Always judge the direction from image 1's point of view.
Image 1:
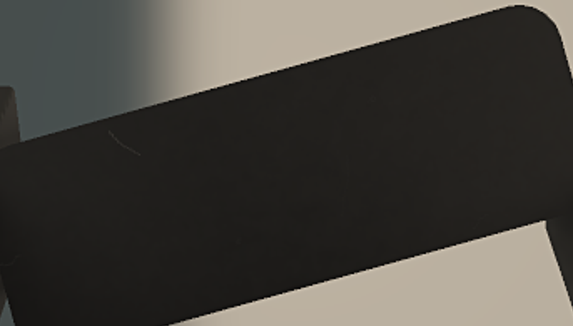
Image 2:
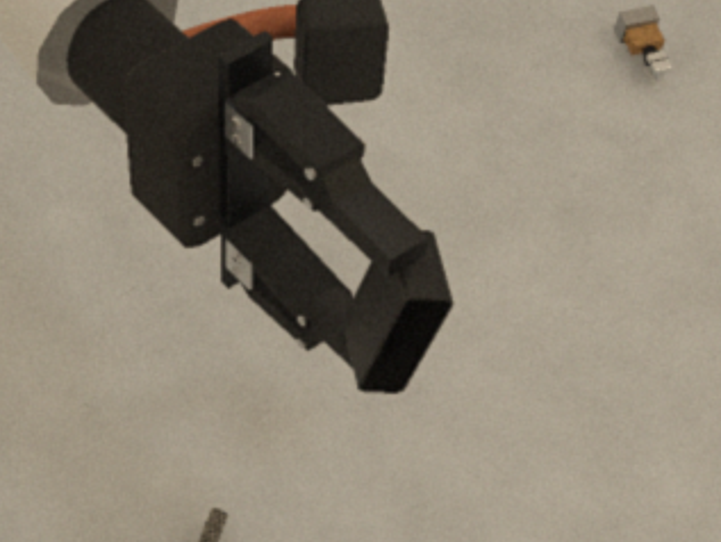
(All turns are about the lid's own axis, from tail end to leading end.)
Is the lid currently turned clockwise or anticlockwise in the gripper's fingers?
Anticlockwise
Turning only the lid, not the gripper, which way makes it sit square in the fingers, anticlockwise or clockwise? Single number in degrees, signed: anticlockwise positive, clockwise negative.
-16
